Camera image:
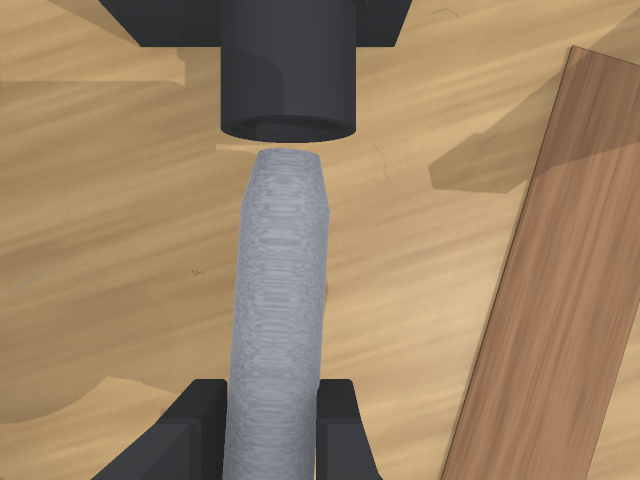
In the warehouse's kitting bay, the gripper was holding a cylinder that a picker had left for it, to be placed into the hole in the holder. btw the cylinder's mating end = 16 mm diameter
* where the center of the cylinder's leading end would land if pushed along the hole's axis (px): (288, 136)
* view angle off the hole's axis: 78°
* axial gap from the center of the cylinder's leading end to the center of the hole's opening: 3.5 mm

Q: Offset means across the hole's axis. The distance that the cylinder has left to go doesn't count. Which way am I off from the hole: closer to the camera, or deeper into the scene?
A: Deeper into the scene.
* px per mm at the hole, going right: 5.8
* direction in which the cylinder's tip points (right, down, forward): [0.06, -1.00, 0.05]
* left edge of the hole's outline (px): (239, 130)

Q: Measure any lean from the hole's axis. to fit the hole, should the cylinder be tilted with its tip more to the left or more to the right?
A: left
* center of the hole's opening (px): (288, 130)
